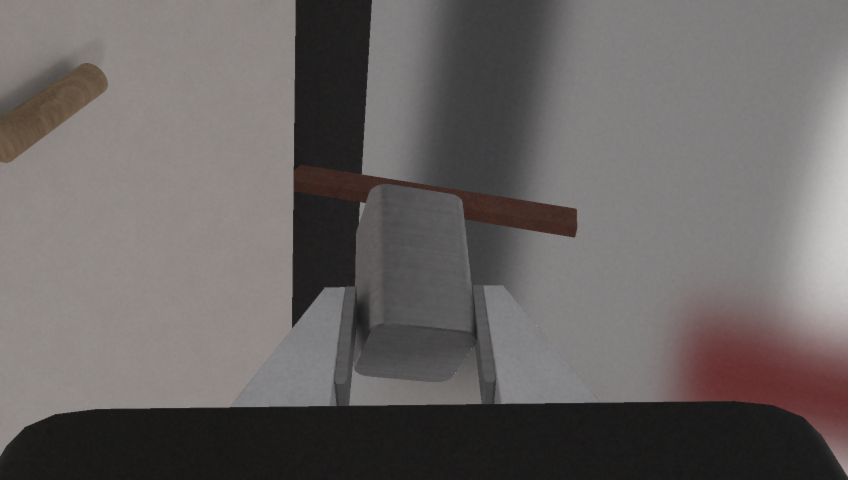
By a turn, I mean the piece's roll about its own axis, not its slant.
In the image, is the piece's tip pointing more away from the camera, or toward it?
Away

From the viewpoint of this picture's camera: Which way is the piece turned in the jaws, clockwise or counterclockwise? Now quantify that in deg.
16 degrees clockwise
